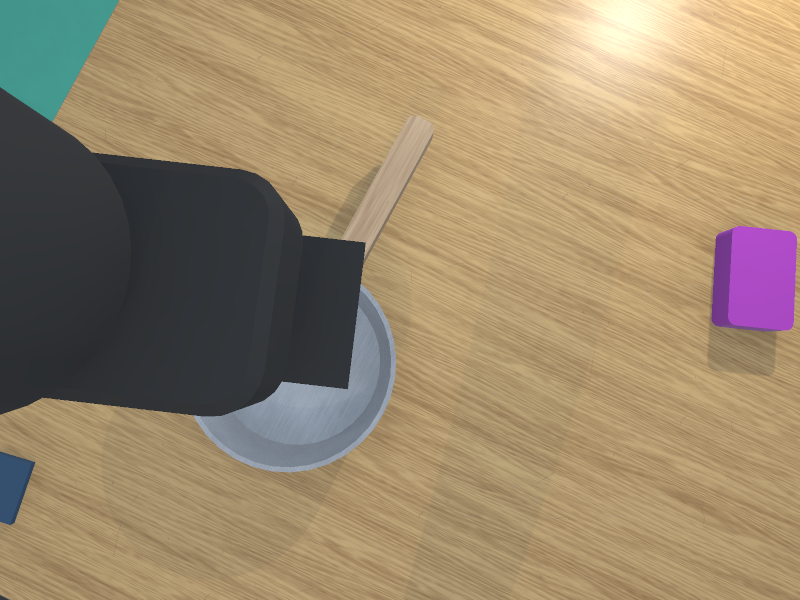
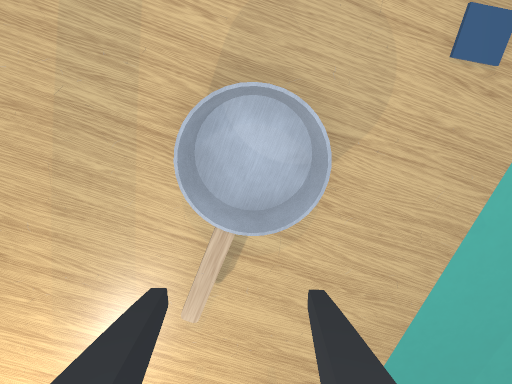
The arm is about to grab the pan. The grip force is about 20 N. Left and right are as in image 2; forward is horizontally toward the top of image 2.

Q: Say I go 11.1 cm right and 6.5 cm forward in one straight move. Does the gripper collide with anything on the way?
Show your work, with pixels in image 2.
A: Path of the gripper's tip: [237, 296] to [499, 168]
Height above the table: 21.1 cm to 21.1 cm
Nothing is in the way.
Answer: No.
